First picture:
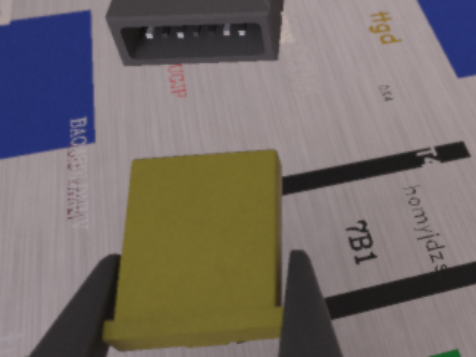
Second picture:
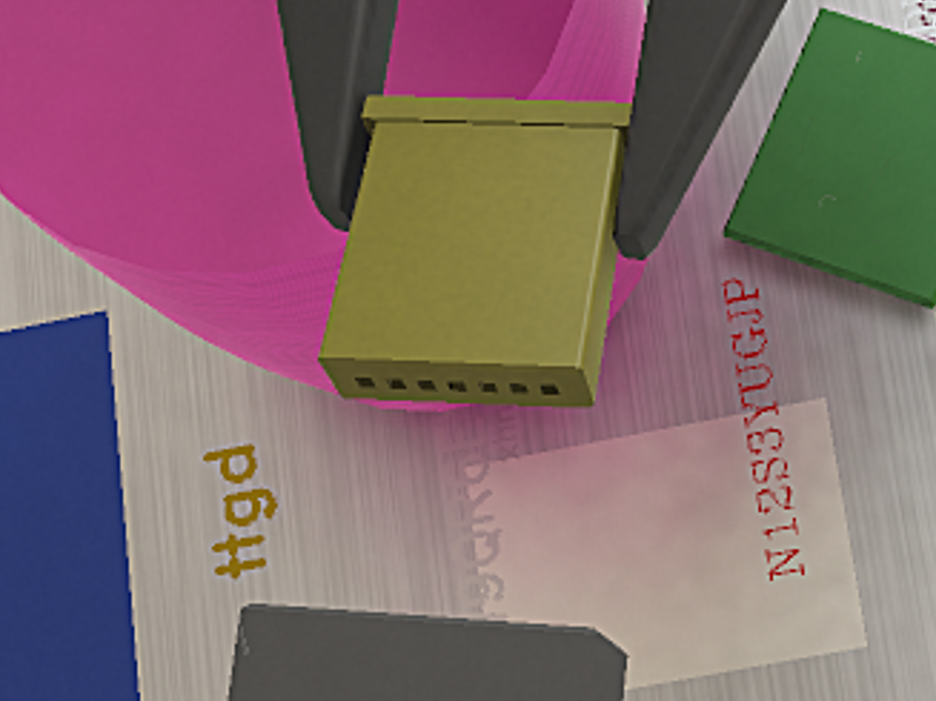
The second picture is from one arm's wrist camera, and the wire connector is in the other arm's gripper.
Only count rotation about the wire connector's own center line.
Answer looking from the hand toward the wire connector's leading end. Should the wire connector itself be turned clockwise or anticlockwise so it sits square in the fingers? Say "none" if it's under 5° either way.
none
